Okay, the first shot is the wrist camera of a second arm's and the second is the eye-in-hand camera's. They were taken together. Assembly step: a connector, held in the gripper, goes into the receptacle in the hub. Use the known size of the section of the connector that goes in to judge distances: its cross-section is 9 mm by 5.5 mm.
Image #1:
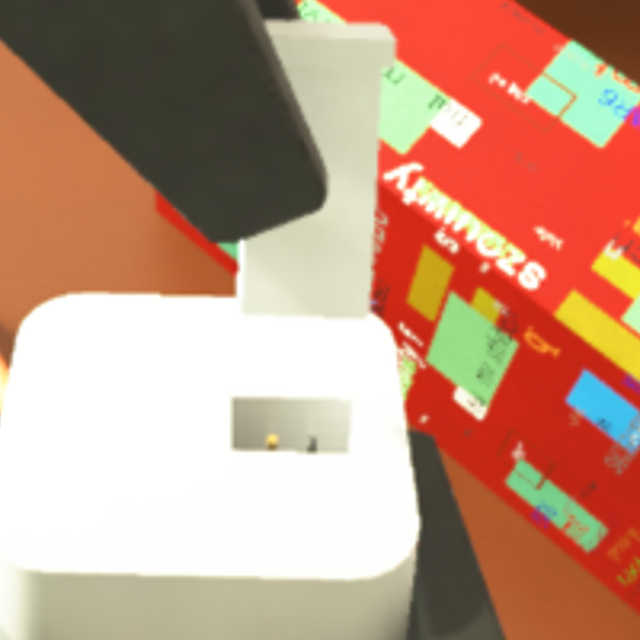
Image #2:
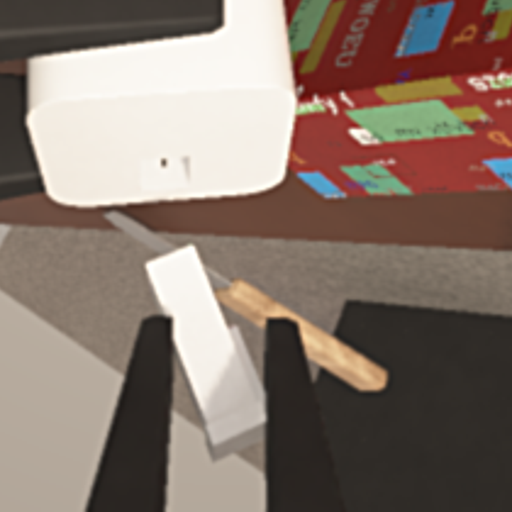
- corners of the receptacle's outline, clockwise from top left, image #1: (230, 394), (354, 398), (360, 455), (229, 451)
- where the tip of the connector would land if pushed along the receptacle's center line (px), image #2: (164, 174)
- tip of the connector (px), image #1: (301, 305)
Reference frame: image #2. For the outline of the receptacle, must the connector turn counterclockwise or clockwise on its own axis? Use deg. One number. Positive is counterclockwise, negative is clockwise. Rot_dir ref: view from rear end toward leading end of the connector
-0.6
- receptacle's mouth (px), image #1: (293, 424)
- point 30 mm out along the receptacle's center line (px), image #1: (317, 74)
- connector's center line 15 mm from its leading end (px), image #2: (220, 394)
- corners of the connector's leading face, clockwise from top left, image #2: (145, 262), (192, 243), (192, 268), (148, 286)
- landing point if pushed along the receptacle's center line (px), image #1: (293, 424)
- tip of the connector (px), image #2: (169, 265)
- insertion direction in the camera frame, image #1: [-0.04, 0.91, 0.41]
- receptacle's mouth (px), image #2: (164, 174)
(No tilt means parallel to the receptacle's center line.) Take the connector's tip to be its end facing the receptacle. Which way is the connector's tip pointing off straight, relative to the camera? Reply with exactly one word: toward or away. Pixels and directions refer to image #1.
toward
